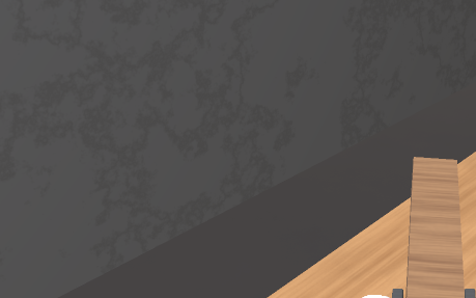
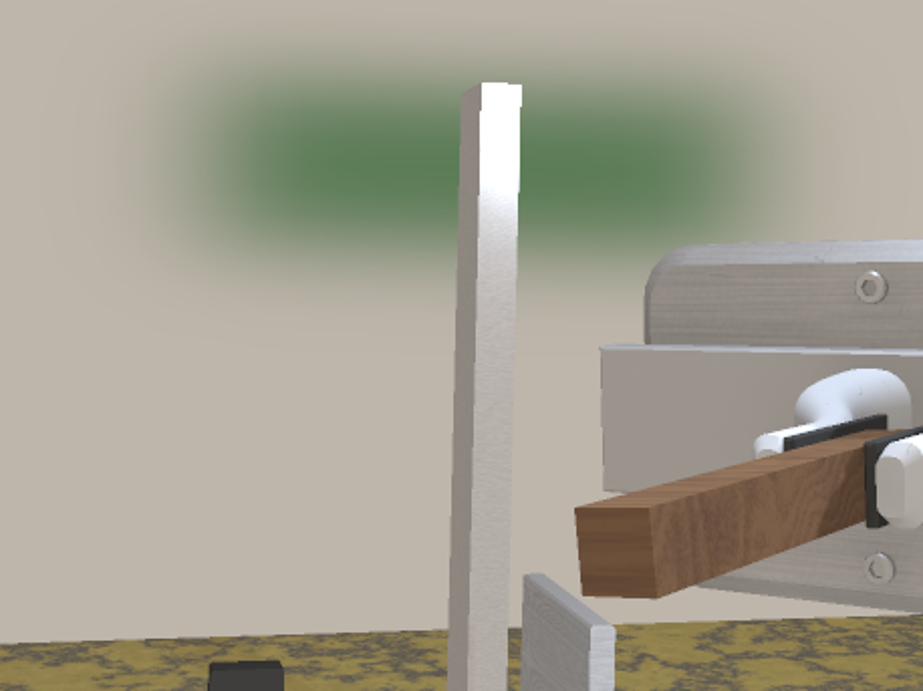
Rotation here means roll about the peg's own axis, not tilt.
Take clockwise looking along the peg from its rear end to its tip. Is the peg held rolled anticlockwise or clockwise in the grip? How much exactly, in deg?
Clockwise, 4.3°

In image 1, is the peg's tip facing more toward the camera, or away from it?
Away

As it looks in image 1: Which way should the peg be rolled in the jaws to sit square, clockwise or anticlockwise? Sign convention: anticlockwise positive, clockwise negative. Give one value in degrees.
4.3

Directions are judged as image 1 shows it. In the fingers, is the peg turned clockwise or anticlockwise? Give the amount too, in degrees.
Clockwise, 4.3°

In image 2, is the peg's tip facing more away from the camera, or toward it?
Toward
